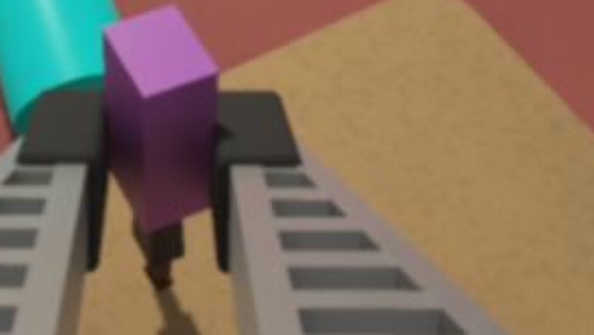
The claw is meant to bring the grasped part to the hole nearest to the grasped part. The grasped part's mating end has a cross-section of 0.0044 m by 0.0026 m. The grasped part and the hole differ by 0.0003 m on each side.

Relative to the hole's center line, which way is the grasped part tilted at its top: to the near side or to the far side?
far side
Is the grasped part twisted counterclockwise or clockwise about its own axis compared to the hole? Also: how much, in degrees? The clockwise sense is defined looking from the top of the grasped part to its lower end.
2° clockwise
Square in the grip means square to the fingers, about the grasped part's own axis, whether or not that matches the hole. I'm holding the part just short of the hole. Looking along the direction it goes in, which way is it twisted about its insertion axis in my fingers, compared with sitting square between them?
Counterclockwise
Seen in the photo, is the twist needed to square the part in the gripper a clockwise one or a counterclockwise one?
It's a clockwise twist.
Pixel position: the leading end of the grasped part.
(157, 266)
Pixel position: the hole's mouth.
(158, 275)
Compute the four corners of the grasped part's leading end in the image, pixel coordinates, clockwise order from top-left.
(143, 257), (159, 251), (172, 275), (156, 281)
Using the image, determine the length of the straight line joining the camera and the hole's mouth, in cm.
18.6 cm
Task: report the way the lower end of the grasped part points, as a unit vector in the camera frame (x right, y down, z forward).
[-0.01, 0.74, 0.67]
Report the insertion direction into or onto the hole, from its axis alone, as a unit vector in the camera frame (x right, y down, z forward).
[0.06, 0.70, 0.71]
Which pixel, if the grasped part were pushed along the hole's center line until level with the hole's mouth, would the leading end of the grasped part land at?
(158, 275)
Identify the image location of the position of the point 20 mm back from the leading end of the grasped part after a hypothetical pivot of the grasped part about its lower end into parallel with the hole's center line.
(148, 186)
